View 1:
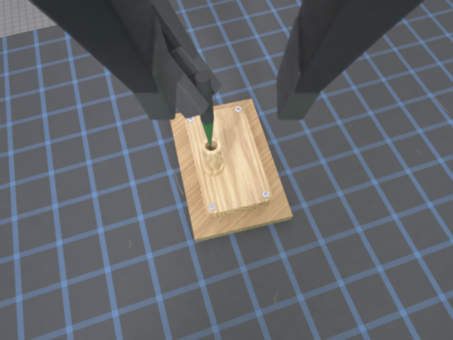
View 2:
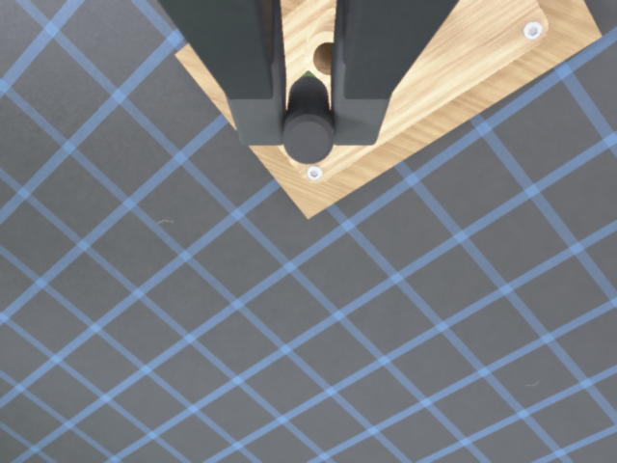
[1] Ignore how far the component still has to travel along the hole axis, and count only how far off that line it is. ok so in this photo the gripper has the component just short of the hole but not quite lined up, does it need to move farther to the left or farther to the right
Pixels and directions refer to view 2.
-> farther to the right
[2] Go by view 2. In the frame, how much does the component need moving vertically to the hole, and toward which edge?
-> 2 mm, toward the top edge
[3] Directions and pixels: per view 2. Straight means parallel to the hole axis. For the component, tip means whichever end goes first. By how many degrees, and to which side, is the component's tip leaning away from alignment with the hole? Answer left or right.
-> 6 degrees, left
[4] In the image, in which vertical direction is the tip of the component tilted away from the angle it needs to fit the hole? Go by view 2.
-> Down
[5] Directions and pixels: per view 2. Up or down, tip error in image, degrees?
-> Down 4°
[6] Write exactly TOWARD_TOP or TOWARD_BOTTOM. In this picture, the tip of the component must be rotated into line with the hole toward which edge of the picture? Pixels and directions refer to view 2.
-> TOWARD_TOP
